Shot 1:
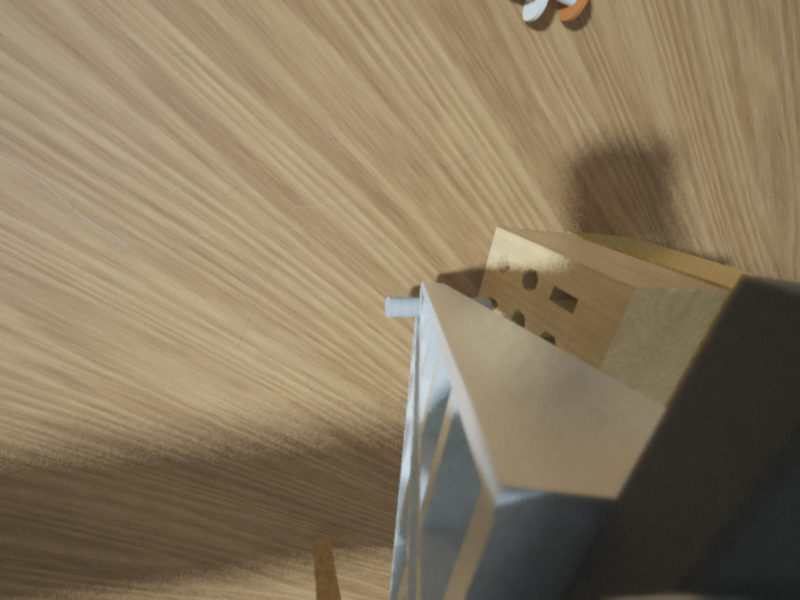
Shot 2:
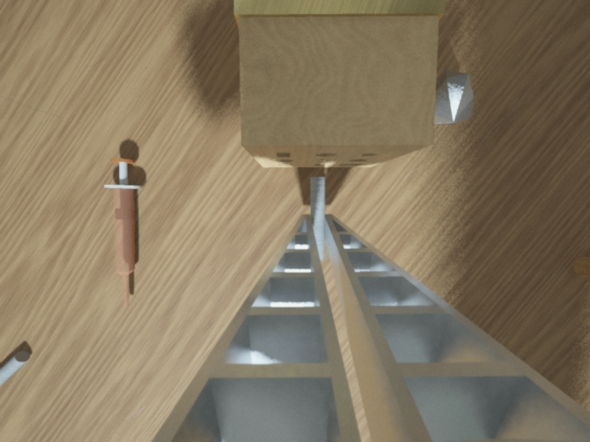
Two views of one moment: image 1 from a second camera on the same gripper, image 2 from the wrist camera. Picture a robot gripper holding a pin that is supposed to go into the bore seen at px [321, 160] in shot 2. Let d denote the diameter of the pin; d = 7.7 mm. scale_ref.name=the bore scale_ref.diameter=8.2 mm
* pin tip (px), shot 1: (486, 307)
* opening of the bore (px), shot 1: (516, 321)
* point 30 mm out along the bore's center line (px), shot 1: (451, 321)
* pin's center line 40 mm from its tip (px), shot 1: (398, 307)
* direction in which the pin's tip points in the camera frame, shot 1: [0.94, 0.01, 0.33]
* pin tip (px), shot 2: (317, 177)
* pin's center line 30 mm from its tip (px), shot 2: (317, 232)
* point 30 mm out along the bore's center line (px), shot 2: (320, 221)
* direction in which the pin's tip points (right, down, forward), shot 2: [-0.01, -1.00, -0.08]
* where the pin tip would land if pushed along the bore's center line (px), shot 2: (317, 163)
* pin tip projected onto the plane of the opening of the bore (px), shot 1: (501, 307)
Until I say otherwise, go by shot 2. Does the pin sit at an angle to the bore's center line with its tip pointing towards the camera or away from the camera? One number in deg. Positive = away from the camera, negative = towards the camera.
0
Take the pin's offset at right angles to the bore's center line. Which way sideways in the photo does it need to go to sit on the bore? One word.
right
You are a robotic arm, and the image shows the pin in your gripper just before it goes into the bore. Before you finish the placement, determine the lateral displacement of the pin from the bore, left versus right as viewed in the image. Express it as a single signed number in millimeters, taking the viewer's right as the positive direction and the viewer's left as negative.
-1.8 mm
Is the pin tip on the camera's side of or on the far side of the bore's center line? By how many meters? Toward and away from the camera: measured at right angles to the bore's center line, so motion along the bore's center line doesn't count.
far side, 0.0112 m
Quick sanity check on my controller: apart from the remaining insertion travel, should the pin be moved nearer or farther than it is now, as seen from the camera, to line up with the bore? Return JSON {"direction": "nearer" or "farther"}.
{"direction": "nearer"}
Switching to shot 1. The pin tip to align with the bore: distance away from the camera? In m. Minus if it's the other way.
-0.0098
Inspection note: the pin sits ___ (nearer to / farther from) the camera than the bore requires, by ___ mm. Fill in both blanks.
Farther from, 9.8 mm
